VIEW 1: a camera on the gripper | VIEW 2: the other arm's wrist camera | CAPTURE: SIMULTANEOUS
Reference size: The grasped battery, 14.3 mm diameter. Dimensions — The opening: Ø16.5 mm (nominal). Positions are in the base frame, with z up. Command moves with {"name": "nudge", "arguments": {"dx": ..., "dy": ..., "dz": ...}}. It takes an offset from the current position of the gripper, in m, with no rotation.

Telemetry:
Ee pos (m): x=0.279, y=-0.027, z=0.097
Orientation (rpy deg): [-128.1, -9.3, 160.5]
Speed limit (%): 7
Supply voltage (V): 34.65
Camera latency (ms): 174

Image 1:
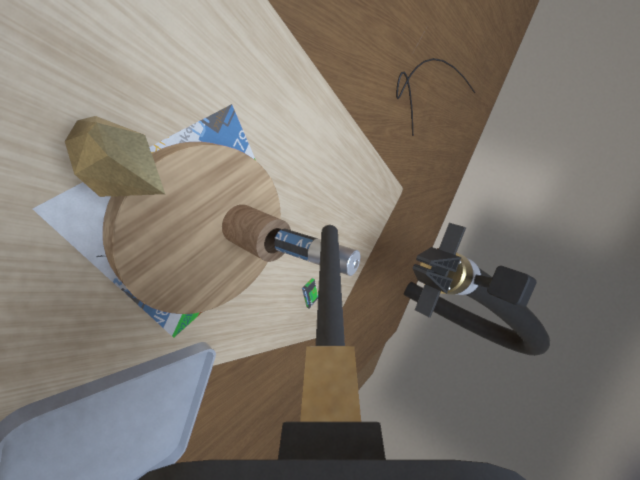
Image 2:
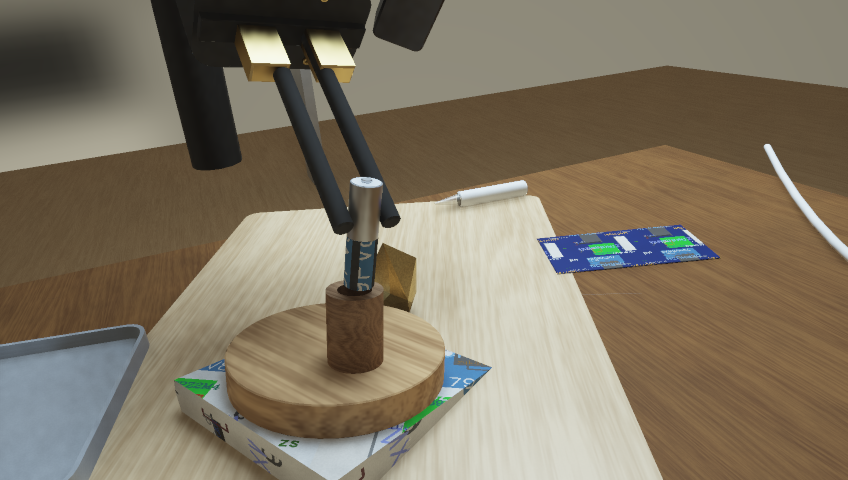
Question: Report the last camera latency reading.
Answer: 174 ms

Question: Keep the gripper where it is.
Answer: {"name": "nudge", "arguments": {"dx": 0.000, "dy": 0.000, "dz": 0.000}}
